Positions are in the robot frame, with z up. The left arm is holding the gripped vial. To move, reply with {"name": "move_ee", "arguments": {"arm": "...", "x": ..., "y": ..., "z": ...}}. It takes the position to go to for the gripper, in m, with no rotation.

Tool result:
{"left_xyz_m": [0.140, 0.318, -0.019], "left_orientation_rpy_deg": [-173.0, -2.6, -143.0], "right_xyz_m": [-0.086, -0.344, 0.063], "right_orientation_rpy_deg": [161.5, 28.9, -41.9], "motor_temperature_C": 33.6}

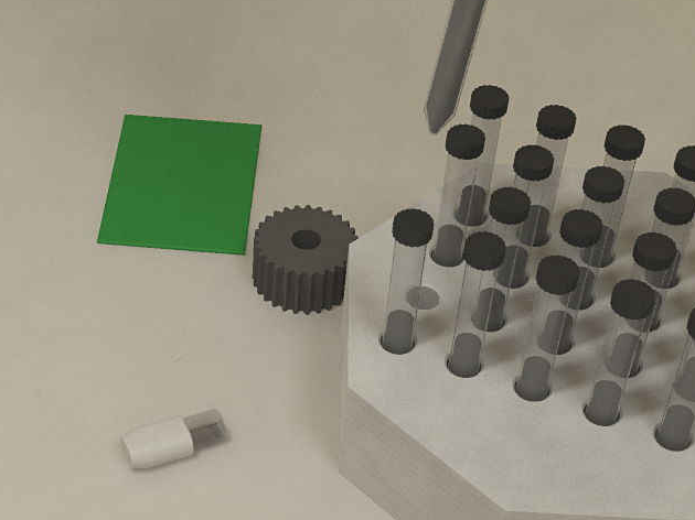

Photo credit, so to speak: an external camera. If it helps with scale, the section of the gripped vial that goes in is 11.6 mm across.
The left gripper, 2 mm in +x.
{"name": "move_ee", "arguments": {"arm": "left", "x": 0.142, "y": 0.318, "z": -0.019}}
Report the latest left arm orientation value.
[-173.0, -2.6, -143.0]
